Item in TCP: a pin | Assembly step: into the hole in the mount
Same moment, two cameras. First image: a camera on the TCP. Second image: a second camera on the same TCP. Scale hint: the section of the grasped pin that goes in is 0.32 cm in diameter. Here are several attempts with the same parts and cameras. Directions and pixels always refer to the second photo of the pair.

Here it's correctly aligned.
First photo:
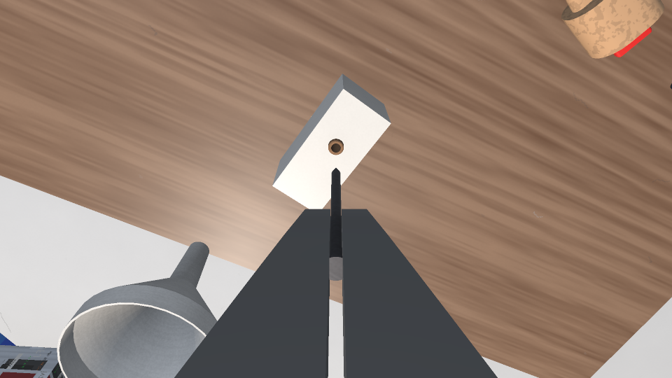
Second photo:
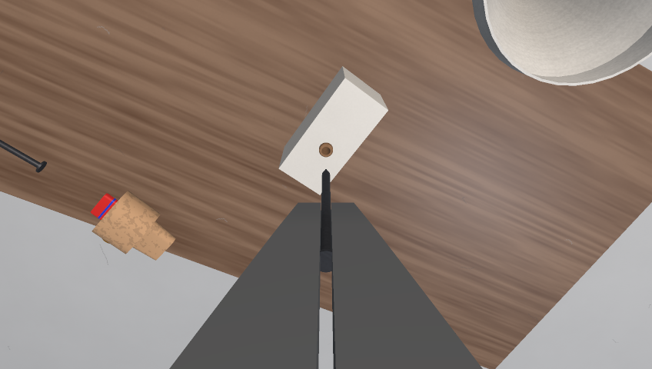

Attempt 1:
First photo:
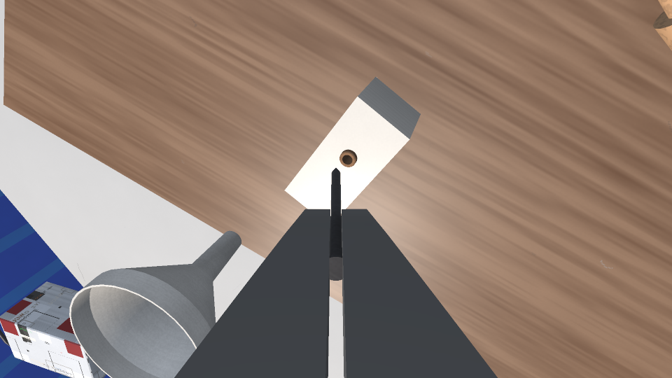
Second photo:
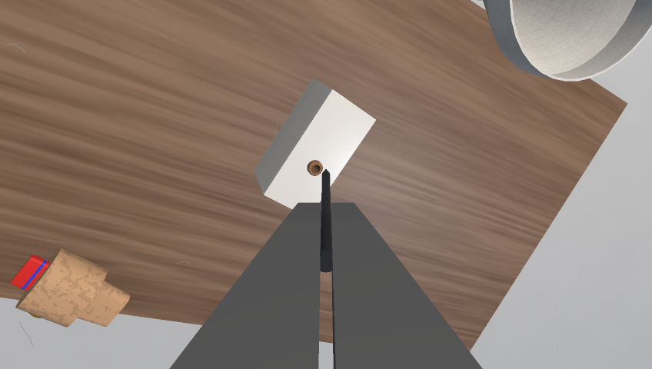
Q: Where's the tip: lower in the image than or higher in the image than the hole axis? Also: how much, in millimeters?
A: Higher, 1.5 mm
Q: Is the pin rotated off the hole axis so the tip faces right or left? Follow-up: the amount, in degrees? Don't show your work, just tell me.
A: Right, 17 deg
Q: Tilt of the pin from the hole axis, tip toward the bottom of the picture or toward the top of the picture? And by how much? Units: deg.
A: Up, 2 deg
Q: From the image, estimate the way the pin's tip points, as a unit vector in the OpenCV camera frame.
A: [0.00, -0.44, 0.90]

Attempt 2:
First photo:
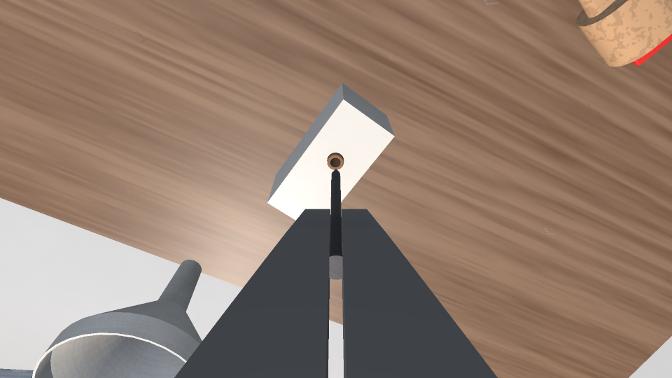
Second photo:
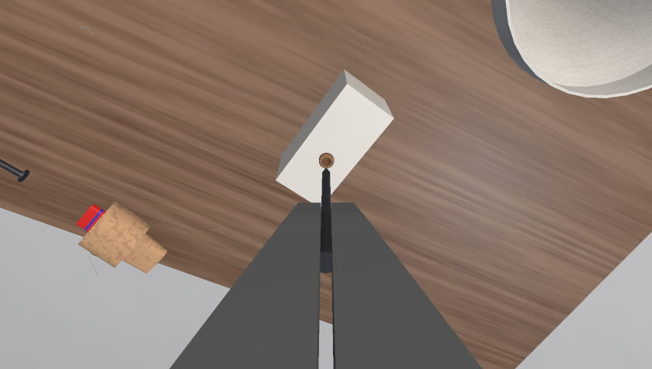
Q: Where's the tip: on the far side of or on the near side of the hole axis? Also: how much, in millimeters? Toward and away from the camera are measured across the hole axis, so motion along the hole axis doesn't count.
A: 0.0 mm
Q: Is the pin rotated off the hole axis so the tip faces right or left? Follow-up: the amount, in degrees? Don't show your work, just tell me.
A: 0 deg
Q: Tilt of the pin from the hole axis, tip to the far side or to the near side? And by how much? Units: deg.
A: 0 deg
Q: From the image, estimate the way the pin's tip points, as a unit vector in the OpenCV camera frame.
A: [0.00, -0.45, 0.89]

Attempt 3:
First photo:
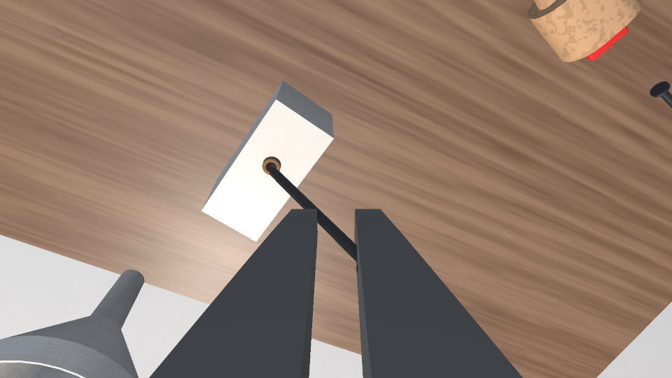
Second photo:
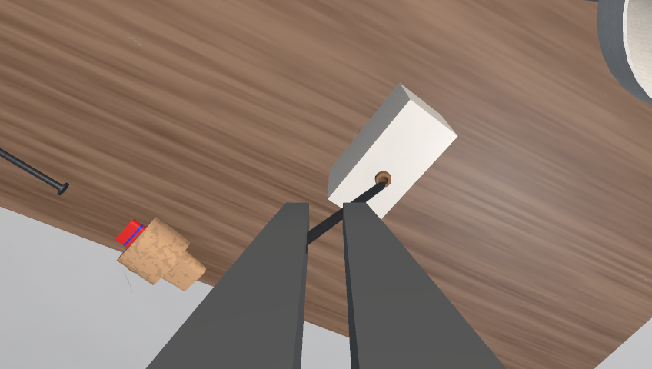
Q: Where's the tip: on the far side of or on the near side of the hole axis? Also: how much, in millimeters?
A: Far side, 0.7 mm
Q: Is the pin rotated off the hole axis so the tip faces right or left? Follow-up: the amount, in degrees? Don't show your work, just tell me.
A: Right, 27 deg
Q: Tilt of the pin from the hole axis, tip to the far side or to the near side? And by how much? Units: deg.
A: Far side, 14 deg
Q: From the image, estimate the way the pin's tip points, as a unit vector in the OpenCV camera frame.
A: [0.52, -0.30, 0.80]
